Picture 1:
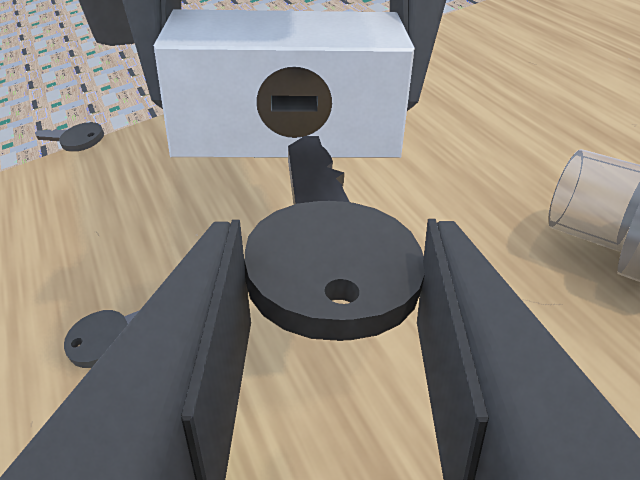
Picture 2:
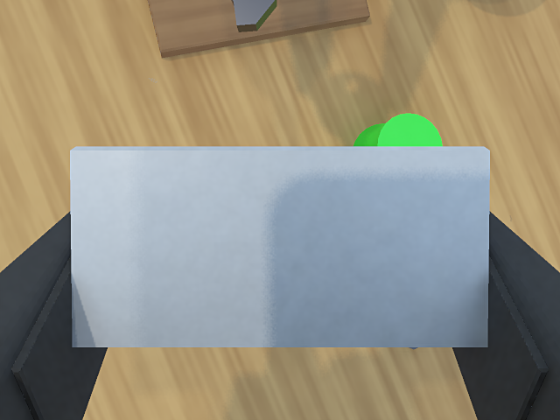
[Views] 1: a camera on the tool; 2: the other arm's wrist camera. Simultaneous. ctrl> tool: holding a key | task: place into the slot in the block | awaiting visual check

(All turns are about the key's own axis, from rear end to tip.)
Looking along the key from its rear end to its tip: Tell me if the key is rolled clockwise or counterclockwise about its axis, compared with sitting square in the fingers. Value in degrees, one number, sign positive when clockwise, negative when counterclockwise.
4
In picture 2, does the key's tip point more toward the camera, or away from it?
Toward
